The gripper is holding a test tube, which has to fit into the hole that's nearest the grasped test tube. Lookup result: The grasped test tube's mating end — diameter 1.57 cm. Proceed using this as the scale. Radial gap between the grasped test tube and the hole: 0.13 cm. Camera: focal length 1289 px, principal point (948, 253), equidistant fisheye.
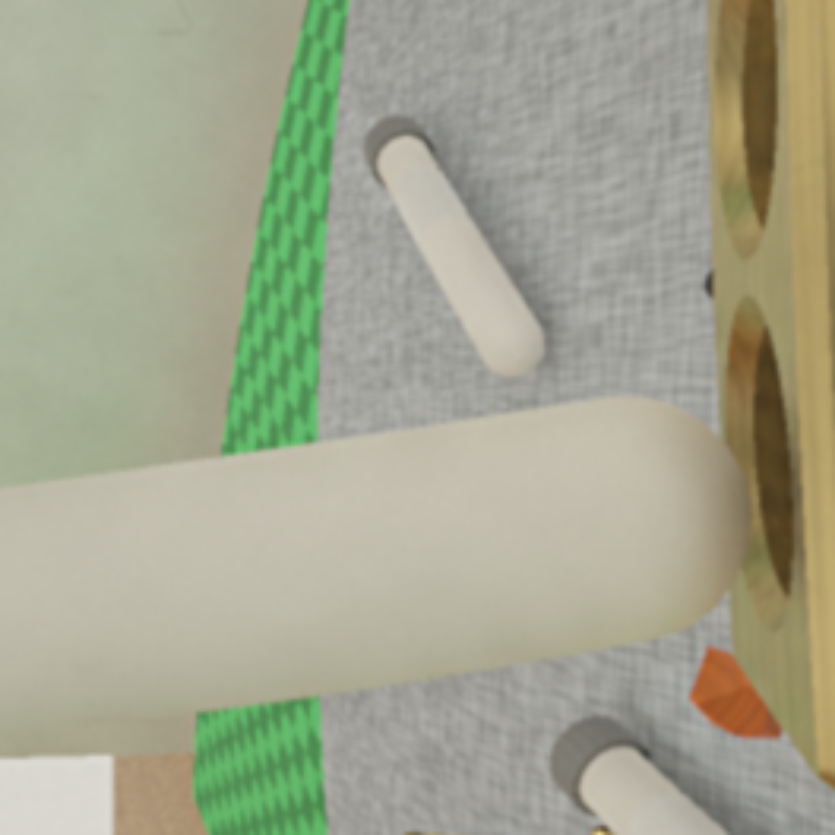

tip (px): (746, 497)
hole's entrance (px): (755, 464)
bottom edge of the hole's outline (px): (767, 605)
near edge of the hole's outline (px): (784, 459)
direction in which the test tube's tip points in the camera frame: [0.93, -0.14, 0.33]
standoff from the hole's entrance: 0.0006 m
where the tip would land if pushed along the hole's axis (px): (755, 496)
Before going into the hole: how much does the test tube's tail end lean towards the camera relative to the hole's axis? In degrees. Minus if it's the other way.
-1
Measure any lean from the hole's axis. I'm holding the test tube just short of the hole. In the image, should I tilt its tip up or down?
Down
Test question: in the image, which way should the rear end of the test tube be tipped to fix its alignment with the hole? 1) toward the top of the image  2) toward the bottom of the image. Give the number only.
1
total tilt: 6°
